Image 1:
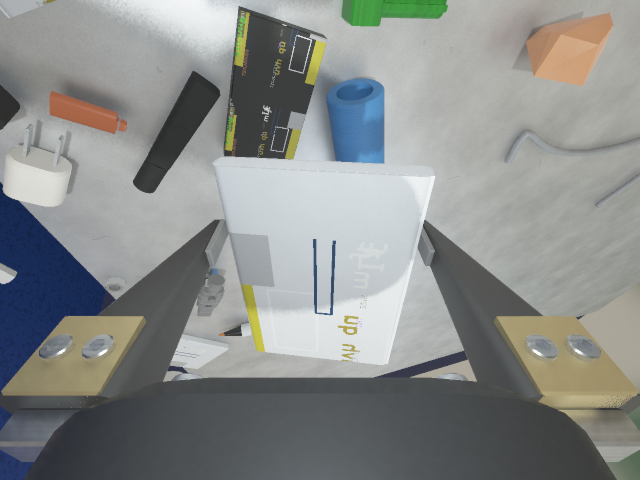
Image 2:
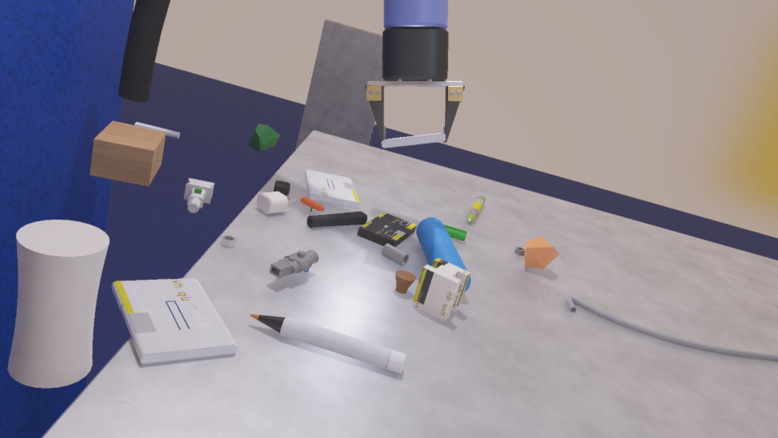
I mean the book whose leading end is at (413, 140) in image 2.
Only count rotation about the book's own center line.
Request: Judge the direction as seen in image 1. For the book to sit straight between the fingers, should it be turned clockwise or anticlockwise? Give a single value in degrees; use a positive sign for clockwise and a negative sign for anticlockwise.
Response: -7

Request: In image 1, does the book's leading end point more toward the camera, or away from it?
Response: away
